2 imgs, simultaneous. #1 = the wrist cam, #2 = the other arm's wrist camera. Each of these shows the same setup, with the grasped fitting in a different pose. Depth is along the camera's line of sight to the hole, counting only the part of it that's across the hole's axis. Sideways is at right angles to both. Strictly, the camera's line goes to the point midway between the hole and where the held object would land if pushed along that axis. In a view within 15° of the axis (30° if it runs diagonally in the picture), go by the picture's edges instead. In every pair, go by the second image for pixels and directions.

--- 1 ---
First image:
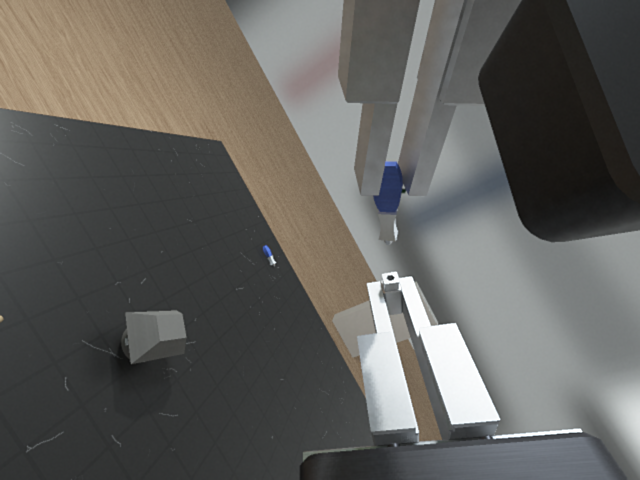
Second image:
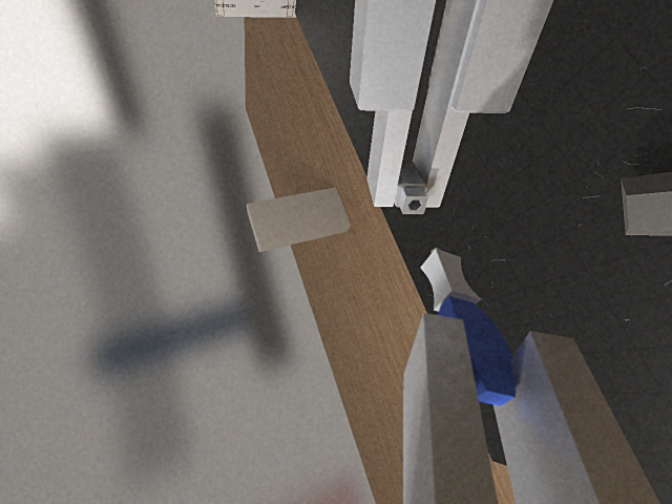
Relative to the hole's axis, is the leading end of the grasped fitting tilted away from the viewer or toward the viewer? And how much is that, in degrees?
1° away
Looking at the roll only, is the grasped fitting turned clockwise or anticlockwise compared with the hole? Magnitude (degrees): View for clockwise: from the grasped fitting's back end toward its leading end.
19° clockwise
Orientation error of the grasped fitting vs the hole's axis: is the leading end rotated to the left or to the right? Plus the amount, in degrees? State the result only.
2° right
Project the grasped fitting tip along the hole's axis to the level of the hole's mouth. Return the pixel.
[414, 205]
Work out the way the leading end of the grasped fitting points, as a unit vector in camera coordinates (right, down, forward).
[0.01, -0.64, 0.77]

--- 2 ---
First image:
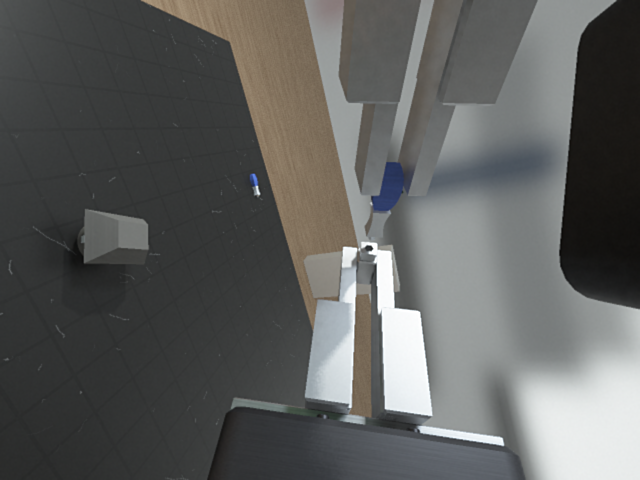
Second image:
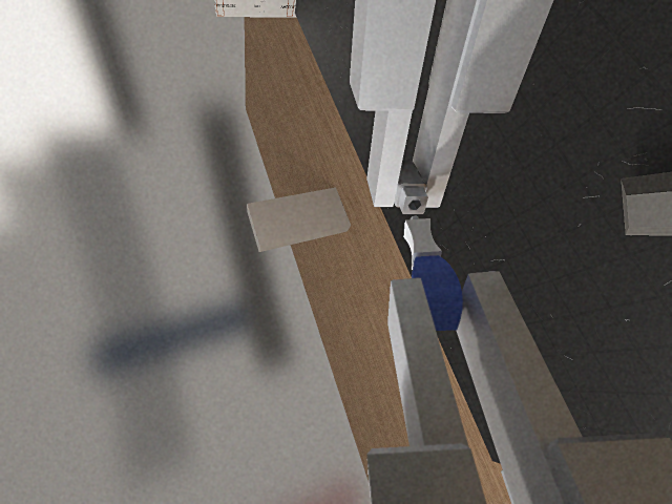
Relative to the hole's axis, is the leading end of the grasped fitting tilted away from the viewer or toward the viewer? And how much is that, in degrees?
3° toward
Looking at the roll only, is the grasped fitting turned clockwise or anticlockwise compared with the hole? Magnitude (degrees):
8° anticlockwise
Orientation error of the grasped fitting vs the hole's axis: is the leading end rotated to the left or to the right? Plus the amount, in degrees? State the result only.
5° right
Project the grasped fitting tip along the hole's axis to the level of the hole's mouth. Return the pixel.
[411, 212]
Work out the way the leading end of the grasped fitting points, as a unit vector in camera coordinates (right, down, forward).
[0.01, -0.70, 0.71]

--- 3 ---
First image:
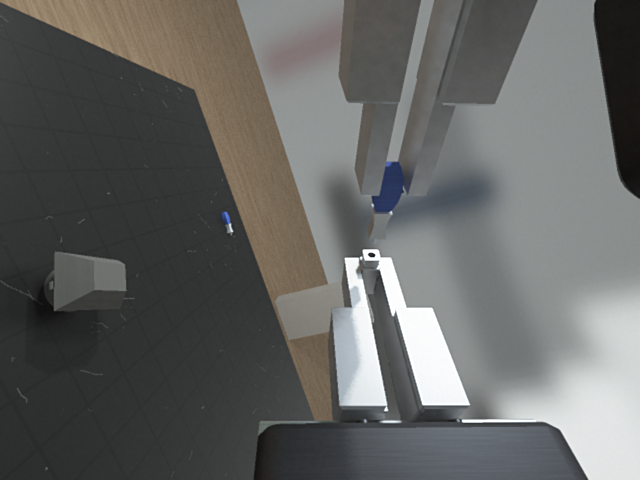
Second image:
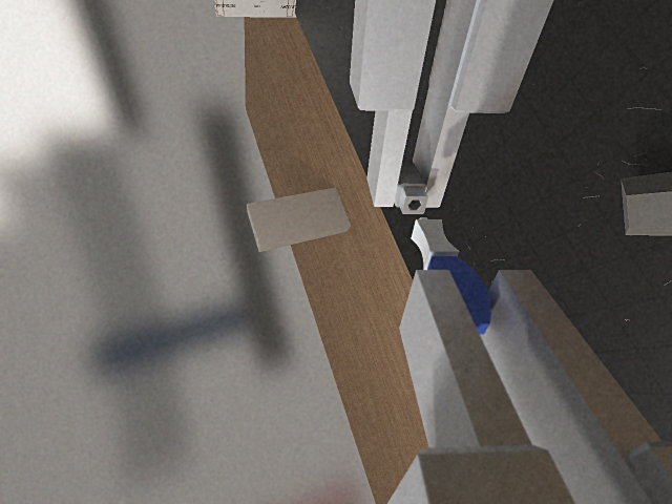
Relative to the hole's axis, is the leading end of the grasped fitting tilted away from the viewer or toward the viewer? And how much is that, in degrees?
0°
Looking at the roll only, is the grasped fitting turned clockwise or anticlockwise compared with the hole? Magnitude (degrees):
0°
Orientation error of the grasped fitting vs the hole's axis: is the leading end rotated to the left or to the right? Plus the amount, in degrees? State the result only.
0°
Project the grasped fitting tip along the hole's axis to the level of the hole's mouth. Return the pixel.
[415, 205]
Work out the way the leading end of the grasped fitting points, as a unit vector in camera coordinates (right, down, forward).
[-0.03, -0.64, 0.77]

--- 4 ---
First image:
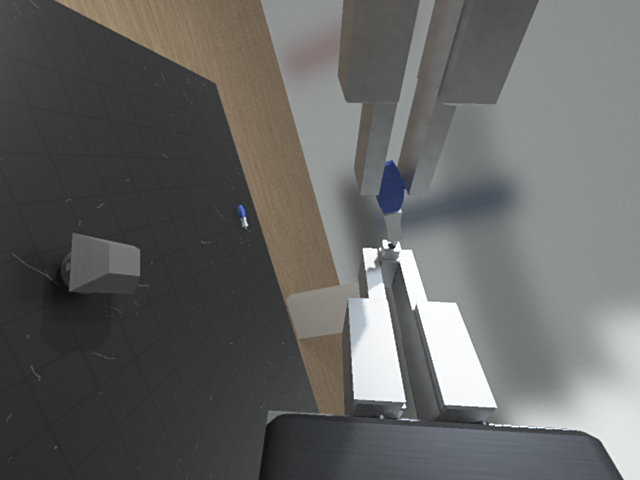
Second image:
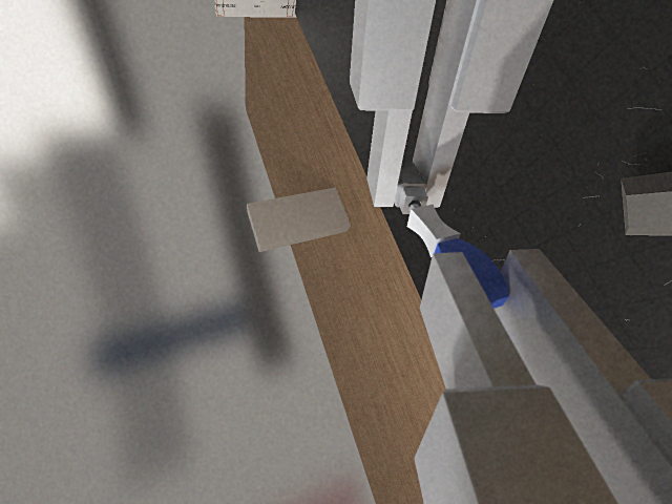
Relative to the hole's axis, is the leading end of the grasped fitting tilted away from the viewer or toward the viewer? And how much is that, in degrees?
12° toward
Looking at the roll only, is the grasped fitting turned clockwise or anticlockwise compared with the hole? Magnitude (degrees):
3° anticlockwise
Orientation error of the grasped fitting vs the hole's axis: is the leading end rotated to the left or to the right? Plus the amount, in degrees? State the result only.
12° left
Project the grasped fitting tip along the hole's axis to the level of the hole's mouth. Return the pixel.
[411, 204]
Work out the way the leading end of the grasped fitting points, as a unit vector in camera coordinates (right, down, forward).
[-0.31, -0.67, 0.67]

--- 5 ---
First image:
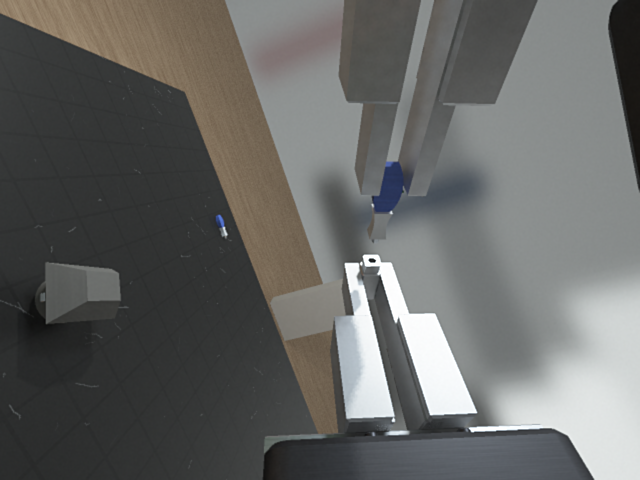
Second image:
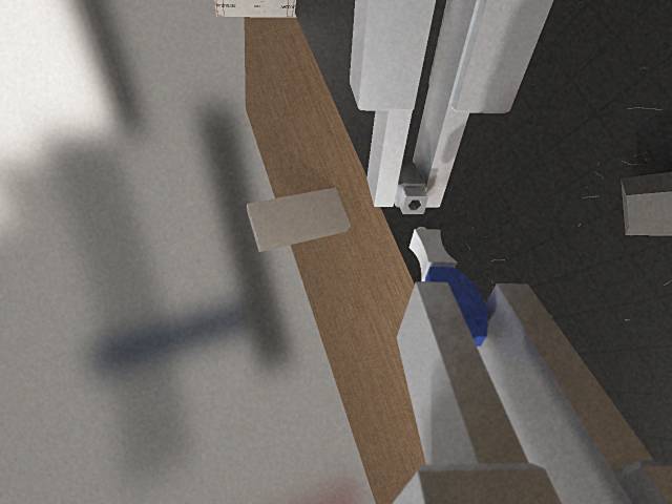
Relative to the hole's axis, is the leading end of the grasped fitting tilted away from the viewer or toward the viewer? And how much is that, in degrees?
0°
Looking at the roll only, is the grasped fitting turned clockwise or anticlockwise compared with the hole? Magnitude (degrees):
2° clockwise
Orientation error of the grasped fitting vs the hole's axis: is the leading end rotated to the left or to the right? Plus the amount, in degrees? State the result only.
0°
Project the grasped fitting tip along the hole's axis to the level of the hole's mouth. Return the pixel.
[412, 212]
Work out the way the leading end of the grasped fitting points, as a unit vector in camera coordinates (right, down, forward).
[-0.04, -0.64, 0.77]

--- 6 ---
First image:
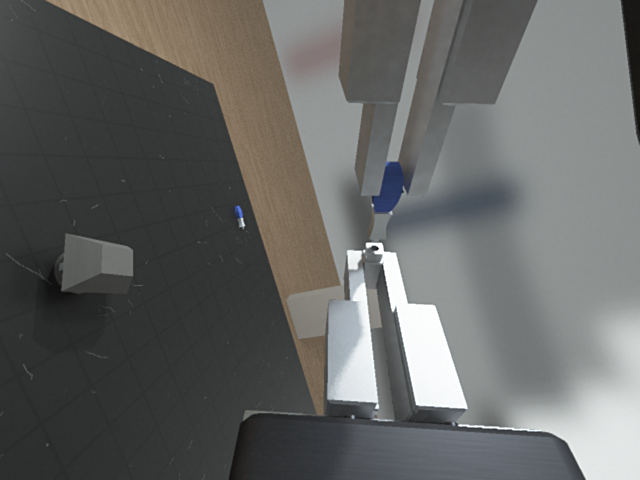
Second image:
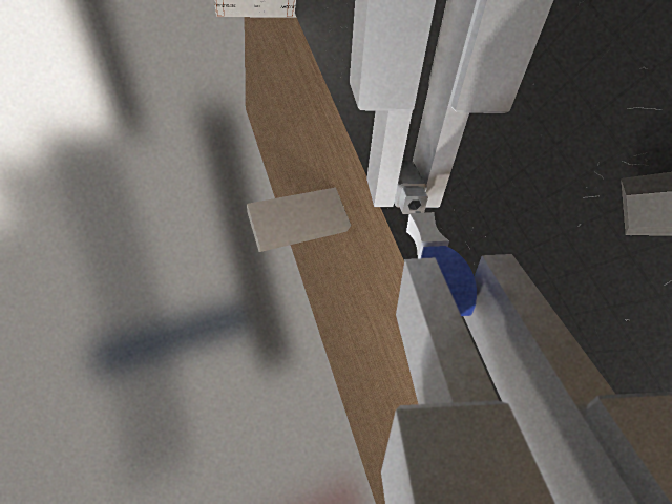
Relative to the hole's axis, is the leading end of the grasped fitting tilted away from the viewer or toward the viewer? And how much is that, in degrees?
0°
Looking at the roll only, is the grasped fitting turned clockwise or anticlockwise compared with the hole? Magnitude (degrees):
4° anticlockwise
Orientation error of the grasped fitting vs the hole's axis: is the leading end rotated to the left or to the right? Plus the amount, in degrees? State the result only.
0°
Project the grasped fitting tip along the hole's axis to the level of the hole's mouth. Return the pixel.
[414, 210]
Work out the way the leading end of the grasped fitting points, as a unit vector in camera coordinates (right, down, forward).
[-0.03, -0.64, 0.77]
